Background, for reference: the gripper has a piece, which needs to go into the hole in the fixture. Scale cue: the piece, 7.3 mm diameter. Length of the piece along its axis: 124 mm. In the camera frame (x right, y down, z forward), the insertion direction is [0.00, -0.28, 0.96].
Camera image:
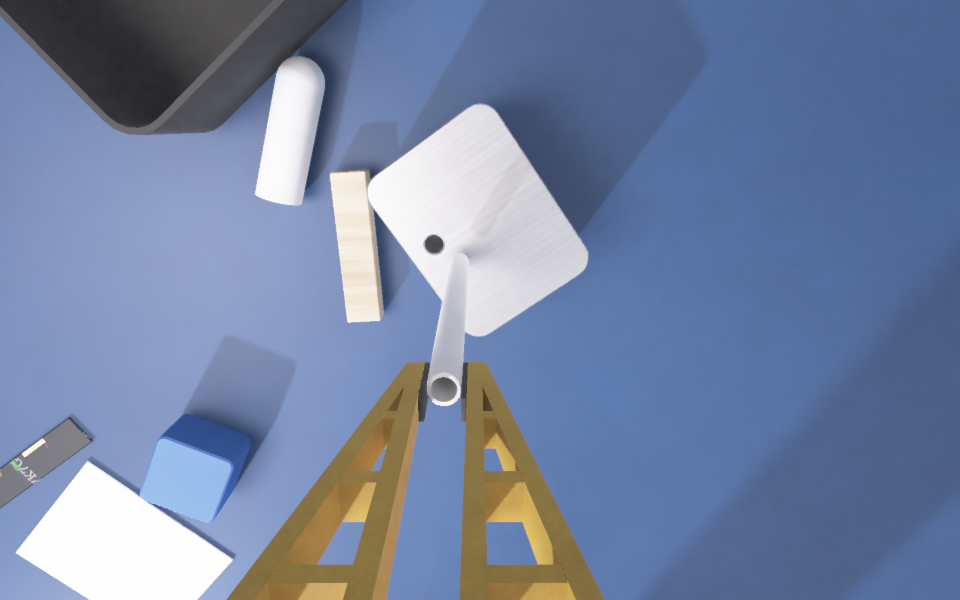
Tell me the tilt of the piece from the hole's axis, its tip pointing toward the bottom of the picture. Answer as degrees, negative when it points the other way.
0
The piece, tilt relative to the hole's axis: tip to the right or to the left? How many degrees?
0°
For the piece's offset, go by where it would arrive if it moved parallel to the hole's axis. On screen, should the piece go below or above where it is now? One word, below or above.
above
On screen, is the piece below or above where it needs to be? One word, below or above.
below
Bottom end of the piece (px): (459, 262)
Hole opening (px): (434, 244)
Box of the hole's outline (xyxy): [424, 235, 443, 253]
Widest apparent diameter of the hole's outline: 19 px
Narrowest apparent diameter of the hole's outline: 18 px
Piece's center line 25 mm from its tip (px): (457, 276)
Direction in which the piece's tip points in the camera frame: [0.00, -0.28, 0.96]
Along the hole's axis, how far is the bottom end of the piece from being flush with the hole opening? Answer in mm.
Hard to tell when looking along the axis: probably 0 to 21 mm. A side view would help.
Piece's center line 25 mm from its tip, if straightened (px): (457, 276)
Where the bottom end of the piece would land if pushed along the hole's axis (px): (459, 258)
